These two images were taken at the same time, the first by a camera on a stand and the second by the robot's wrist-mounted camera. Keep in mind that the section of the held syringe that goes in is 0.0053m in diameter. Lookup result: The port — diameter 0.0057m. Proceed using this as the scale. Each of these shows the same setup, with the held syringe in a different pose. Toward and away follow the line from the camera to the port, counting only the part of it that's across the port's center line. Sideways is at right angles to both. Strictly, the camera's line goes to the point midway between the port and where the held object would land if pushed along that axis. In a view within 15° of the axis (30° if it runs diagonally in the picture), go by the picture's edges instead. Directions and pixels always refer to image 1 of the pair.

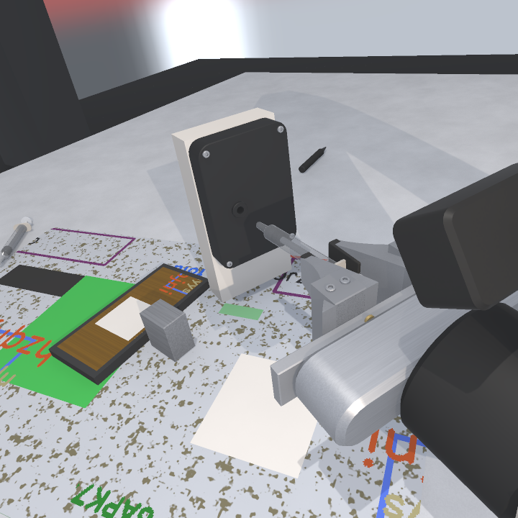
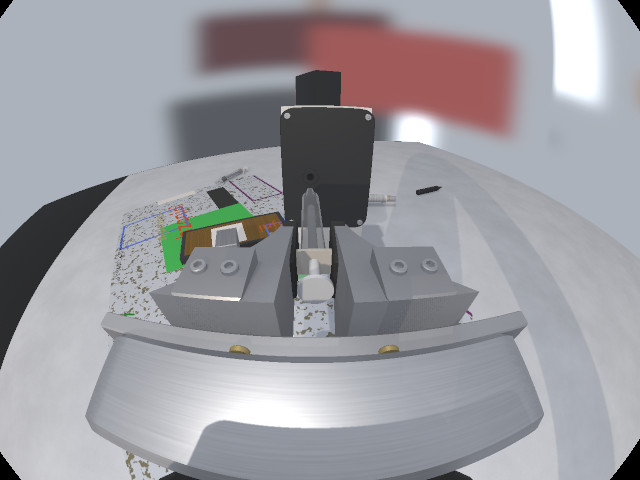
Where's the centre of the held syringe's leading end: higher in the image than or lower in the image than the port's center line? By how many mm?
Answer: 1 mm lower
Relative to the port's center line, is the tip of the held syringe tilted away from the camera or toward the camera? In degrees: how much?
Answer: 0 deg
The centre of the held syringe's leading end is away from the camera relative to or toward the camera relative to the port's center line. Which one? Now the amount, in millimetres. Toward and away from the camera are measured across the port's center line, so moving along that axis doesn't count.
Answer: 1 mm away
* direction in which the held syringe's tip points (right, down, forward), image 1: [-0.54, -0.39, 0.74]
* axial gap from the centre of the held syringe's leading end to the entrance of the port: 24 mm

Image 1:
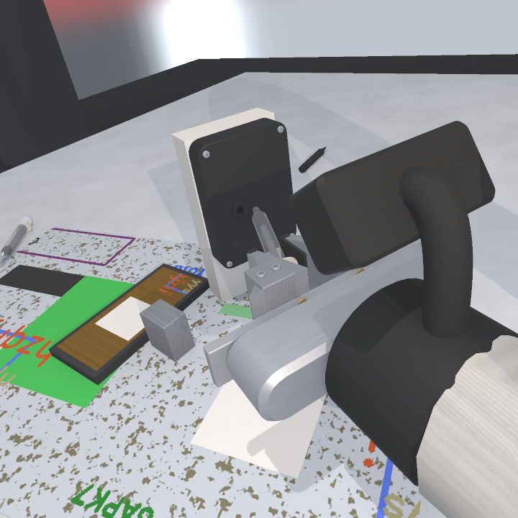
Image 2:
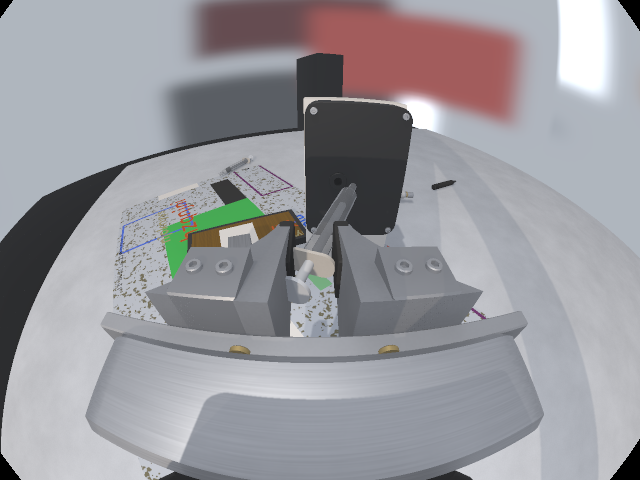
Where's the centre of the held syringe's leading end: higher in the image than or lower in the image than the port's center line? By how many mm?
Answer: 7 mm higher
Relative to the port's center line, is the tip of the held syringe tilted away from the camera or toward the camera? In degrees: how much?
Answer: 14 deg away
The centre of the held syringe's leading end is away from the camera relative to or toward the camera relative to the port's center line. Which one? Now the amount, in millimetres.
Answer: 6 mm away
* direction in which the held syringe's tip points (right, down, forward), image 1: [-0.19, -0.53, 0.83]
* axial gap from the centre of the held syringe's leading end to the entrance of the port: 5 mm

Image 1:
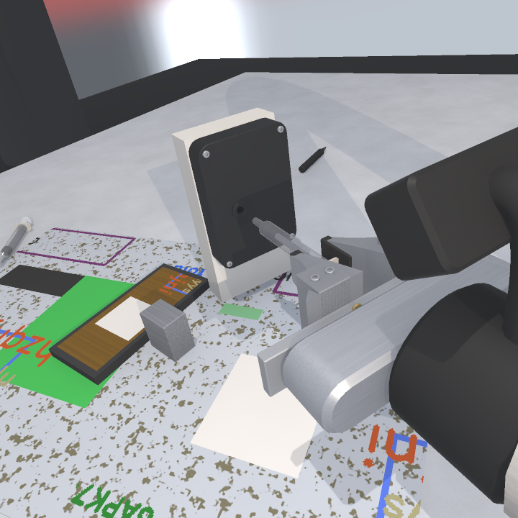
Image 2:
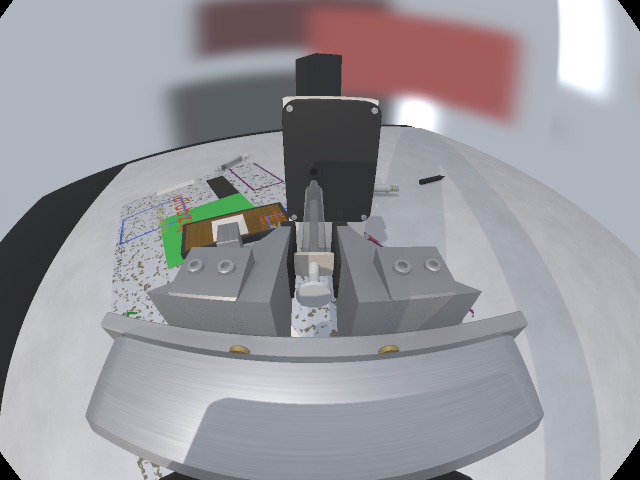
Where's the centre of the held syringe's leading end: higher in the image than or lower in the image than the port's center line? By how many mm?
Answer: 0 mm
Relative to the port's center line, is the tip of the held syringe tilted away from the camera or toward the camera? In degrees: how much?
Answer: 0 deg
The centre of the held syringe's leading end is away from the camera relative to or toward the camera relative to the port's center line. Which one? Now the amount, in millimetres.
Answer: 0 mm
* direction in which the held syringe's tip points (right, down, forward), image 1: [-0.52, -0.42, 0.75]
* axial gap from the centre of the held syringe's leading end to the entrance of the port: 20 mm

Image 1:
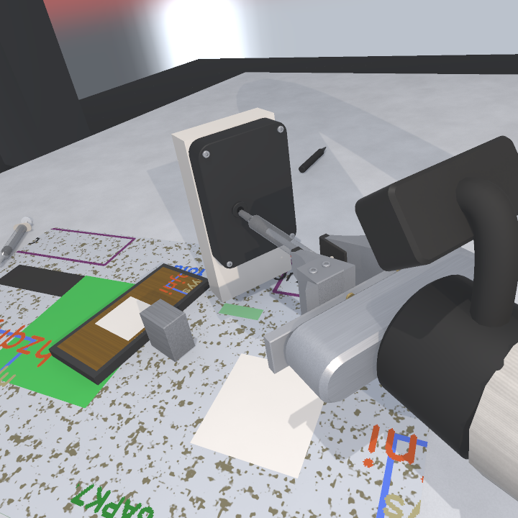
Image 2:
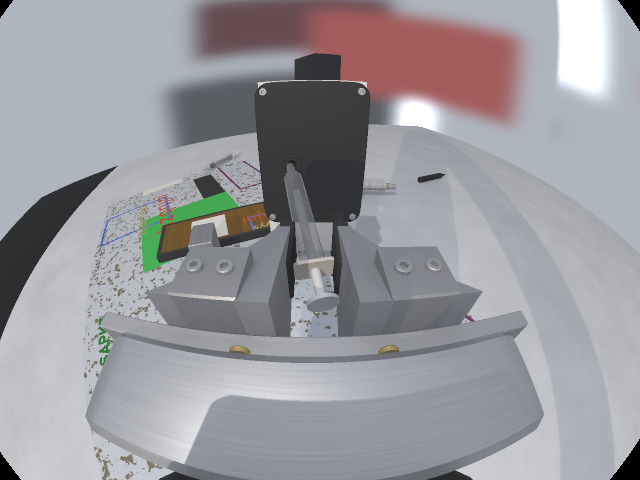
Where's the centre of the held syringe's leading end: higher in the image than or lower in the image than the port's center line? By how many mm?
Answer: 1 mm lower
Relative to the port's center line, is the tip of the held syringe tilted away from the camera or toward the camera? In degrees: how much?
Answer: 17 deg toward
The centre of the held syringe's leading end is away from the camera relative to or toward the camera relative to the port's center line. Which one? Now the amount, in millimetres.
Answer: 0 mm
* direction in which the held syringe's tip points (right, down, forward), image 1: [-0.69, -0.50, 0.53]
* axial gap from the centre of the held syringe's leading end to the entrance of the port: 2 mm
